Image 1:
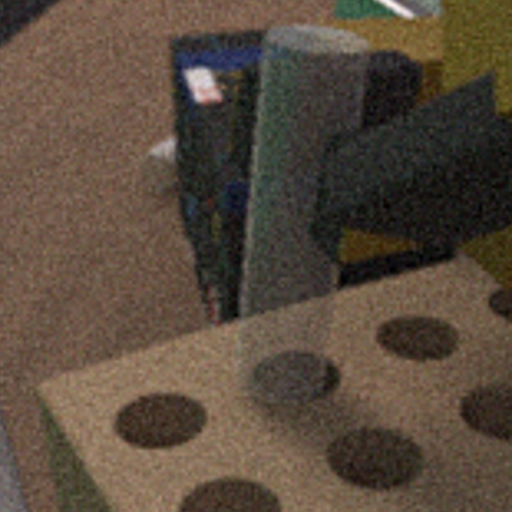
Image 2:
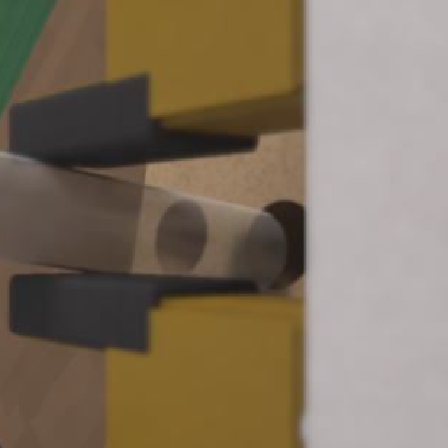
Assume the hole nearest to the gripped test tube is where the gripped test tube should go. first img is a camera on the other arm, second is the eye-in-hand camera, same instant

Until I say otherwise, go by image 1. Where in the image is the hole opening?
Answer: (296, 375)

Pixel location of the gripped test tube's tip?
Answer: (278, 384)

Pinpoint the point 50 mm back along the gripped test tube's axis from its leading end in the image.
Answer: (313, 75)

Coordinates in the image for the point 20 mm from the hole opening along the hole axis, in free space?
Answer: (296, 265)

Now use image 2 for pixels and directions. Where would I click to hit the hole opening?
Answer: (278, 244)

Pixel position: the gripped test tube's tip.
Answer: (254, 252)

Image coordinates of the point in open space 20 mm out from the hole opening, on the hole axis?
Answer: (180, 224)

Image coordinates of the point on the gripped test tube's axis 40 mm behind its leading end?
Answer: (58, 217)

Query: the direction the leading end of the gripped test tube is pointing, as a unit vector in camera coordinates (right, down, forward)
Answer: [0.82, 0.13, 0.56]

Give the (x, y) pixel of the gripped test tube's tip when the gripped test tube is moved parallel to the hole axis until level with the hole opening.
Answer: (258, 253)

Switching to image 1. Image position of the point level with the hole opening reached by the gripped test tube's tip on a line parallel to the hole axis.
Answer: (278, 388)

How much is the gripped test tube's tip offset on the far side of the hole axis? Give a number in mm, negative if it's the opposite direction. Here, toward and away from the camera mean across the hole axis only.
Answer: -3.4

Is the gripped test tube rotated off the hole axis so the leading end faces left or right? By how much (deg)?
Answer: Left, 5°

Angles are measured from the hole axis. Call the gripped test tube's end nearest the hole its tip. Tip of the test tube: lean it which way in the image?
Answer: Right

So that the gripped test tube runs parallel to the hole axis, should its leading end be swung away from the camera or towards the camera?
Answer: Away
